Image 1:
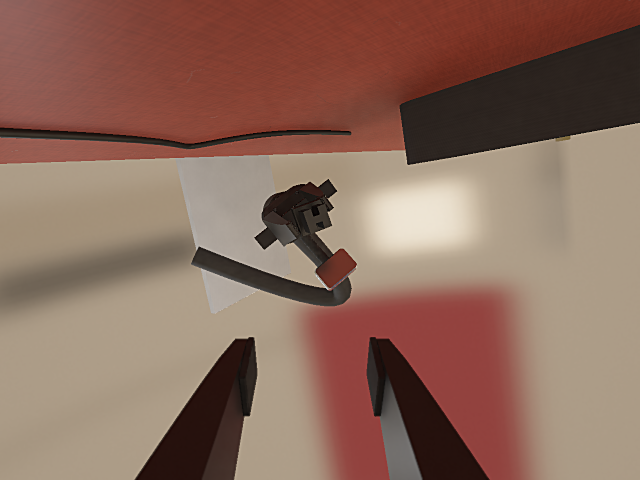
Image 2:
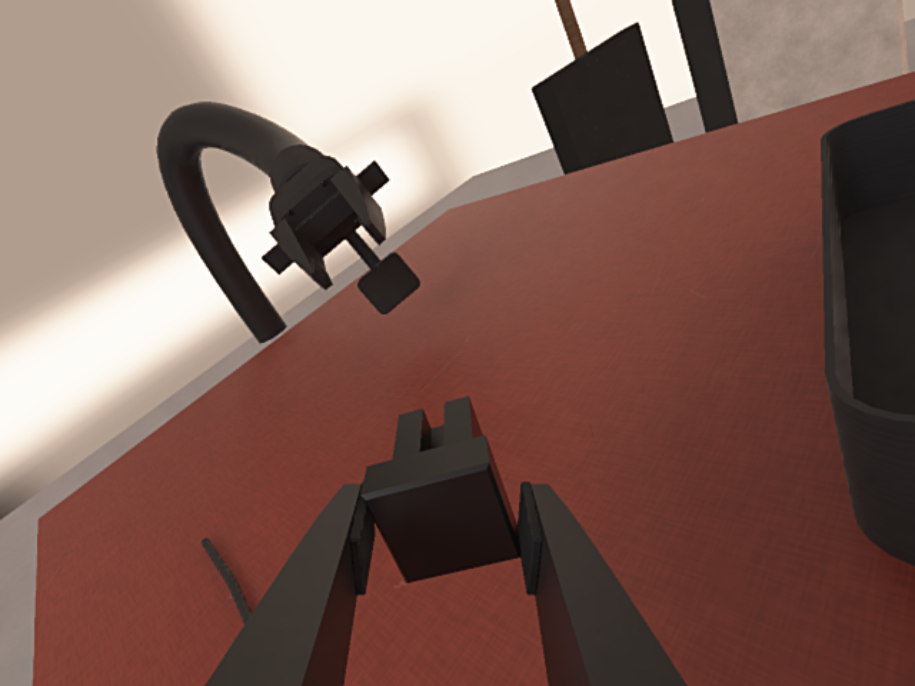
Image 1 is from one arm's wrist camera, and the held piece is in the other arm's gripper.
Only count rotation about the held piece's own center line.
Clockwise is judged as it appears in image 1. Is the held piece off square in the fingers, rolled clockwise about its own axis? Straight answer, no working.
yes
